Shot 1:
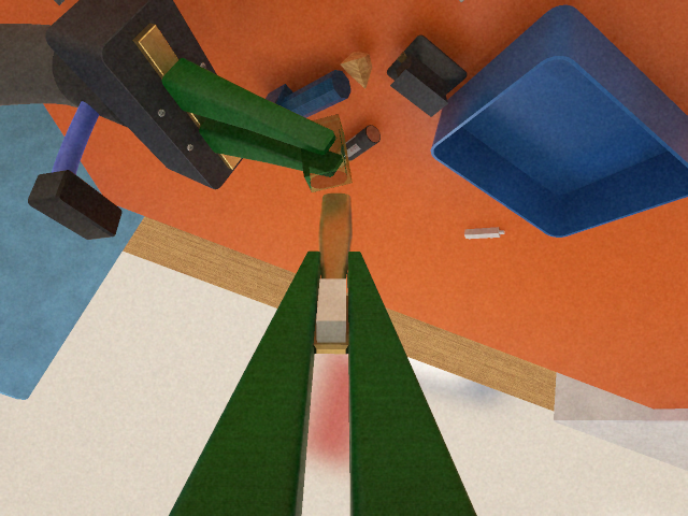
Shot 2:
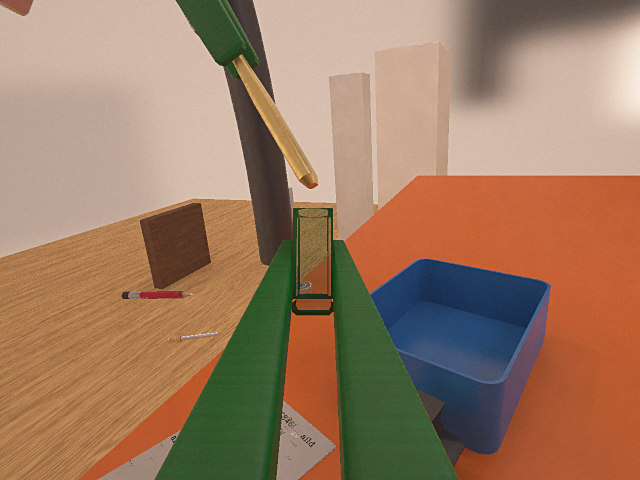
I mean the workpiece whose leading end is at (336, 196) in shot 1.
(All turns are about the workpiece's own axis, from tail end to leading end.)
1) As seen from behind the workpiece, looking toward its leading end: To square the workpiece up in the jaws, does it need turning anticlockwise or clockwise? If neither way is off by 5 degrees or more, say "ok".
ok
